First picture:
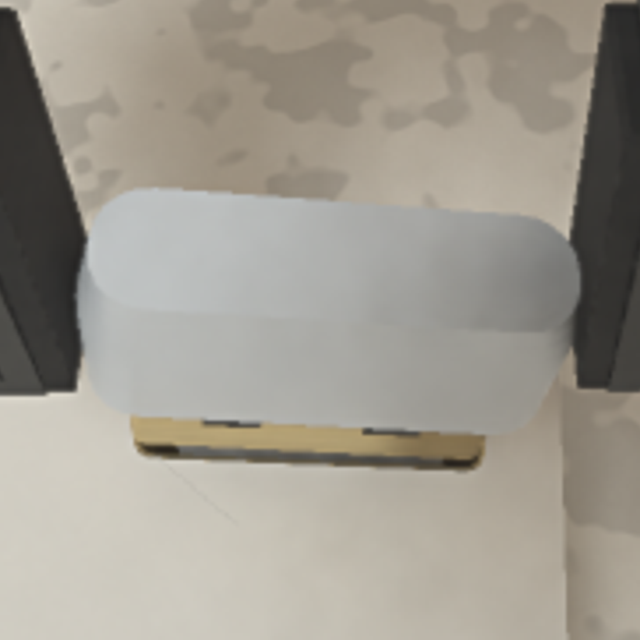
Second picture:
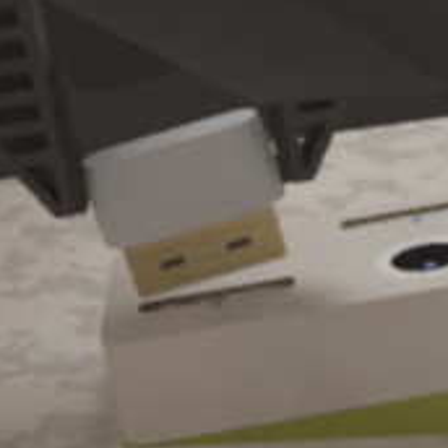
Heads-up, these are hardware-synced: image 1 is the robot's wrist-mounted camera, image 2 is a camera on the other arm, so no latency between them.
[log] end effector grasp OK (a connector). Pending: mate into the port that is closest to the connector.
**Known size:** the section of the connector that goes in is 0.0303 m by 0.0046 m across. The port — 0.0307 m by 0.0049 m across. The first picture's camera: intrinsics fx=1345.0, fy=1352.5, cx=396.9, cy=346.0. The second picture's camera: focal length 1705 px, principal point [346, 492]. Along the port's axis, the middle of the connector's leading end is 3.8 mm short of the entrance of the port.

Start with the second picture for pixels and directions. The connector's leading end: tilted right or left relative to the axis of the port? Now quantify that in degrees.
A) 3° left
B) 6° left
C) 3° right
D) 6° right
D
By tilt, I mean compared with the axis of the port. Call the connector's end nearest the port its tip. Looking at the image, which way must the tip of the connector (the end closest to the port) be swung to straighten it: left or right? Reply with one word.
left
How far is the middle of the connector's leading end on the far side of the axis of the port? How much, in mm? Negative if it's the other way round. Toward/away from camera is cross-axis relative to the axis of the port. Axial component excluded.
1.0
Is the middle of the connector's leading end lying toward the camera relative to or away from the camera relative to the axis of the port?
away
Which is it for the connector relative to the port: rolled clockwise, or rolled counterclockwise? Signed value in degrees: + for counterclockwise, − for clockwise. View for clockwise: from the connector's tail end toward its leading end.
2
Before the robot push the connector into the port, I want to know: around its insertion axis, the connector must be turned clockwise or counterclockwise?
Clockwise
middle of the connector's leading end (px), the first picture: [308, 428]
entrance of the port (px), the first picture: [310, 435]
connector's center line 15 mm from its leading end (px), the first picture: [322, 349]
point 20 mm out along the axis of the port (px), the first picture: [304, 328]
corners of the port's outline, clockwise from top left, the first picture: [143, 402], [479, 417], [479, 467], [137, 453]
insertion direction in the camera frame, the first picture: [-0.03, 0.47, 0.88]
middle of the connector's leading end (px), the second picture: [213, 274]
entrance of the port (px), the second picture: [217, 294]
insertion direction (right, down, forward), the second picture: [0.16, 0.86, 0.48]
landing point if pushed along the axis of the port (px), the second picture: [217, 292]
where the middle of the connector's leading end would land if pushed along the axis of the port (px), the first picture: [309, 445]
